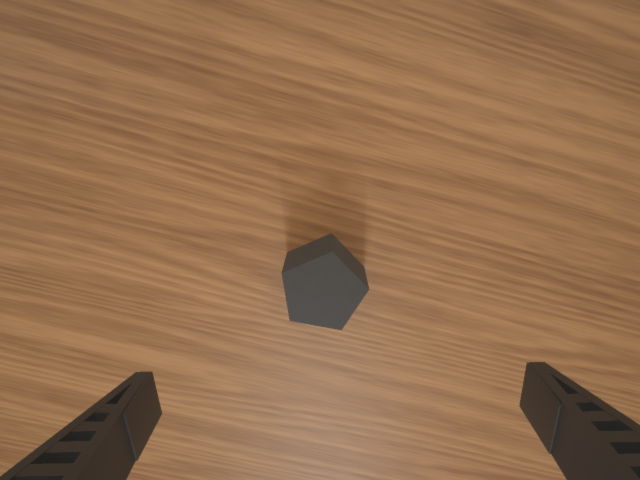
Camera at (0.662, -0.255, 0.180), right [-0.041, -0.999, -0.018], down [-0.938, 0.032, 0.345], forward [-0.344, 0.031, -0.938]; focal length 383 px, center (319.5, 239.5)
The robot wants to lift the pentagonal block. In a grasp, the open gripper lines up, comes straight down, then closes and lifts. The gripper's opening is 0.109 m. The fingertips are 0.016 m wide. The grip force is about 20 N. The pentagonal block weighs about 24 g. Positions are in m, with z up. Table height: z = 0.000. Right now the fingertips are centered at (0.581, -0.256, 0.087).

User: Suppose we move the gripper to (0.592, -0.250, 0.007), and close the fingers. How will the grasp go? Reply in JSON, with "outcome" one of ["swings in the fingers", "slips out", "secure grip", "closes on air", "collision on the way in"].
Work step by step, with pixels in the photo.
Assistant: Open fingertips: (209, 255) and (432, 248)
Their height above the table: 0.007 m
Way in: clear.
The fingers overlap it by 0.018 m from their tips.
Width at the pads: 0.035 m
Once gripped, the pads press on it about 20° from head-on.
Weight: about 24 g
Center of mass: (323, 281), 0.013 m horizontally from the middle of where it's gripped
The pads can hold that.
Answer: {"outcome": "secure grip"}

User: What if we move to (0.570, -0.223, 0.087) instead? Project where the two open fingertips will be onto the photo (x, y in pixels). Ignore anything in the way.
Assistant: (62, 422) and (410, 414)

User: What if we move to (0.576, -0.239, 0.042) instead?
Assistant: (165, 324) and (425, 316)

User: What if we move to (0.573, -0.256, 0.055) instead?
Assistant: (196, 348) and (478, 340)

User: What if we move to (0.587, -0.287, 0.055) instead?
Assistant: (271, 314) and (568, 306)

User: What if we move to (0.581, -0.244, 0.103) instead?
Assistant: (88, 434) and (502, 426)

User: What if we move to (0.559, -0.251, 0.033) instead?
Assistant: (206, 344) and (447, 337)

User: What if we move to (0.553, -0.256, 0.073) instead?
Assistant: (188, 425) and (491, 419)
